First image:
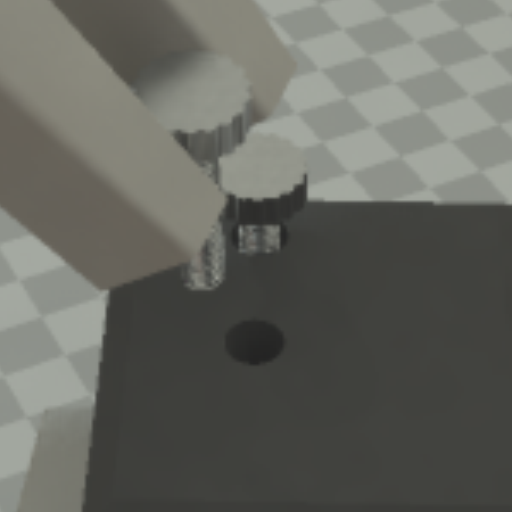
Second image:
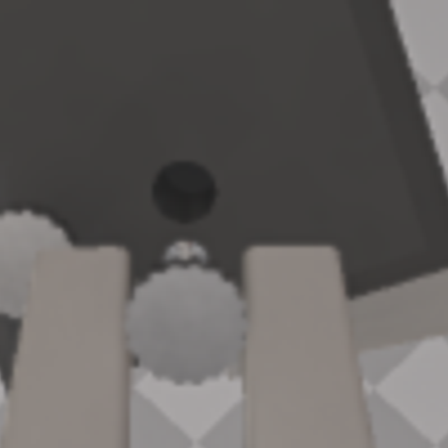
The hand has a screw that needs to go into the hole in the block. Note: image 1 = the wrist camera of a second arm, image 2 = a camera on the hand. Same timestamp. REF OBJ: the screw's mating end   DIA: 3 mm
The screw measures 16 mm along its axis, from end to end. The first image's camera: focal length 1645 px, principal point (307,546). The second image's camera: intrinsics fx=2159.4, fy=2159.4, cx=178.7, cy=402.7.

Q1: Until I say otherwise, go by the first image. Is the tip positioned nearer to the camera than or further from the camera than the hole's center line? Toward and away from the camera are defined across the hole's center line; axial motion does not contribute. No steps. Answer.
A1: further
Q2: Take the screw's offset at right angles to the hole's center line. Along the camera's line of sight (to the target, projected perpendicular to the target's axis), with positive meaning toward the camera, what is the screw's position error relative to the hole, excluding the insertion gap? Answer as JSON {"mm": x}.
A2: {"mm": -0.9}
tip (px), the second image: (186,263)
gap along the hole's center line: 5.8 mm
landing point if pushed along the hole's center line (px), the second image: (191,242)
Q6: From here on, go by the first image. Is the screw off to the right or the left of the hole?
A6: It's off to the left.
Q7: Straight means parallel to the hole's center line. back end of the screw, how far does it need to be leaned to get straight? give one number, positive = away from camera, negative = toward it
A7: +4°
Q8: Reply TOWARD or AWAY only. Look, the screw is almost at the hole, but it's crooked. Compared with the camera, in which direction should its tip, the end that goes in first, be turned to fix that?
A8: TOWARD
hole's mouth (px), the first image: (254,341)
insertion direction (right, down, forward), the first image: [-0.01, 0.59, 0.81]
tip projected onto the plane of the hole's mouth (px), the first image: (206,334)
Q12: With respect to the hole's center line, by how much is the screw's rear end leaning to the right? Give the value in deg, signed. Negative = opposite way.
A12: 0
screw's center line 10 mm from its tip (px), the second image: (186,299)
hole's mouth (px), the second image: (184,192)
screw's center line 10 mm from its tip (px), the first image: (196,168)
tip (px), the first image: (202,275)
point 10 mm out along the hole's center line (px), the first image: (251,237)
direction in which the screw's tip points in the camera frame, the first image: [-0.01, 0.53, 0.85]
